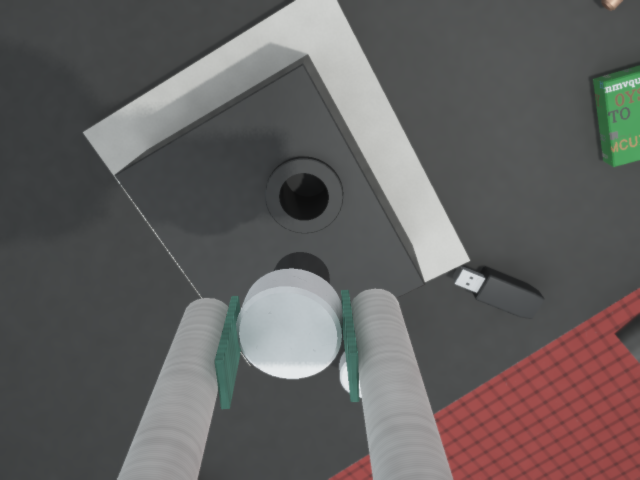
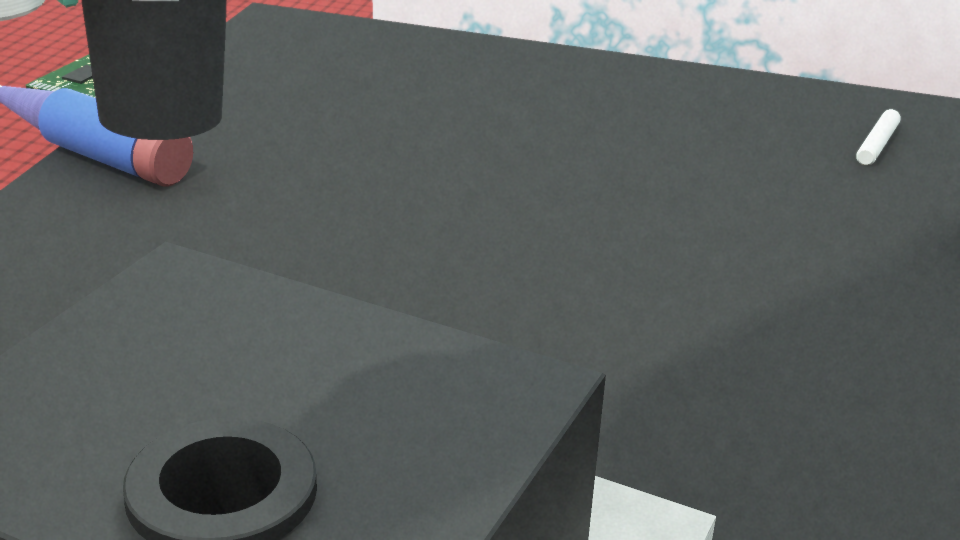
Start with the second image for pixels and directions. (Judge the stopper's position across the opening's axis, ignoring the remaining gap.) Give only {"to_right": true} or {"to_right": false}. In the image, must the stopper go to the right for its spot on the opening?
{"to_right": true}
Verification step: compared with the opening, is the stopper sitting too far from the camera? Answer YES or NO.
YES
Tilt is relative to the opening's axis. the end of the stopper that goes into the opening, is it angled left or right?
left
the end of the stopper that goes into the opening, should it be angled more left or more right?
right
